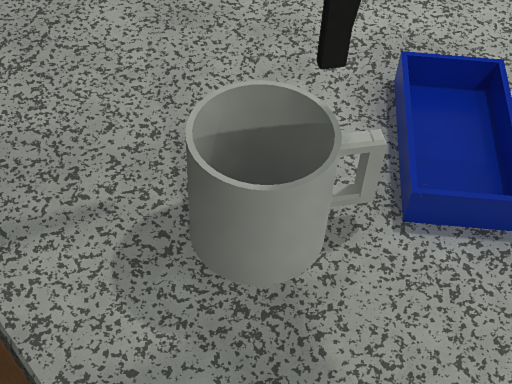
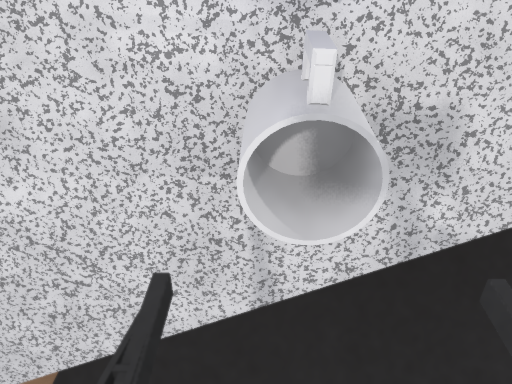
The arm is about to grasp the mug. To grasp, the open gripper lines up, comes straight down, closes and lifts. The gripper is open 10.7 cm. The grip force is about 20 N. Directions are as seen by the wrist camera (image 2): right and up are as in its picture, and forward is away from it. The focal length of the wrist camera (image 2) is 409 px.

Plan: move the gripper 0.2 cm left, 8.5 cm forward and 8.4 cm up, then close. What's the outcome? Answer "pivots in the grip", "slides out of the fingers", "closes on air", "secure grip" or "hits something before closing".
secure grip
